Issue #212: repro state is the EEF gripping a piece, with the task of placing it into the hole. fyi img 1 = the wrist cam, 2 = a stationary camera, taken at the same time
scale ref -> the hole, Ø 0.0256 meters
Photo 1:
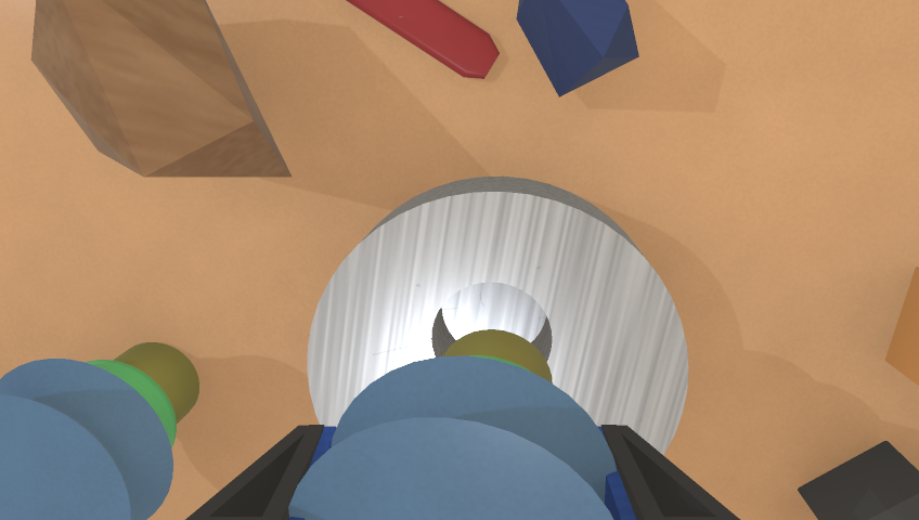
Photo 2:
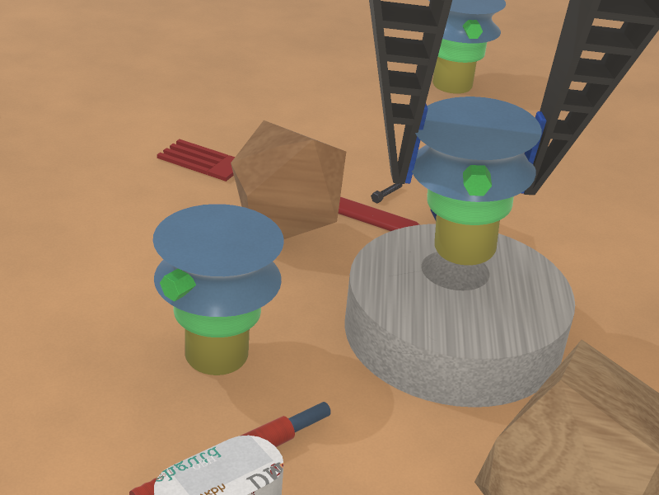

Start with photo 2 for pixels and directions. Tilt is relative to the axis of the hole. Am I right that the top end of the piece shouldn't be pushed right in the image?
No
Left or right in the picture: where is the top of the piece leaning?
Left
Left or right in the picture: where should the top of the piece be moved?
Right
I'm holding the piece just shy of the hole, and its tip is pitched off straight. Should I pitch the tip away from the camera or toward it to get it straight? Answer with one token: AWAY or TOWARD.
TOWARD
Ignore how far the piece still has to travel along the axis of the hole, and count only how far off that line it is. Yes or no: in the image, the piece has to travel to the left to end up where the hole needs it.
Yes
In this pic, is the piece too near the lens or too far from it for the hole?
Too near
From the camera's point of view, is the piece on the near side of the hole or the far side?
The near side.
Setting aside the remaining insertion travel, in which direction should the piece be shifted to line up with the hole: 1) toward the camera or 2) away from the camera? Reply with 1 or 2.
2
